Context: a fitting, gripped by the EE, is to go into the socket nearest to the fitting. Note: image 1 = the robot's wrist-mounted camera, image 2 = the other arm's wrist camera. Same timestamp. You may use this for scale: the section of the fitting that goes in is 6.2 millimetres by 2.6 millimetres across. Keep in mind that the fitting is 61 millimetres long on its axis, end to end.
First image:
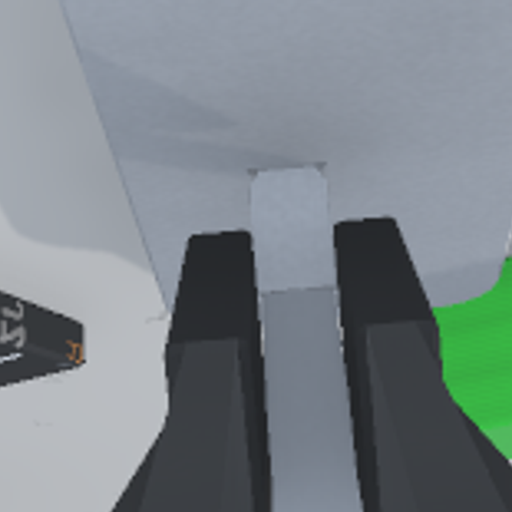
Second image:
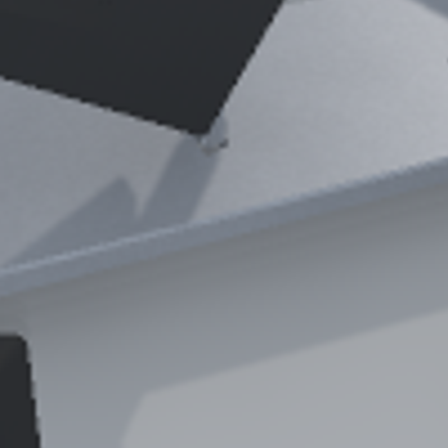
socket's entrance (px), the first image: (287, 172)
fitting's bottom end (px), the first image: (287, 173)
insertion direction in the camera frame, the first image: [-0.10, -0.91, 0.39]
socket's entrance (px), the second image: (208, 135)
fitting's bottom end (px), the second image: (208, 134)
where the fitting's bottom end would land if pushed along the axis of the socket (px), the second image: (208, 135)
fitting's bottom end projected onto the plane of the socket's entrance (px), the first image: (287, 172)
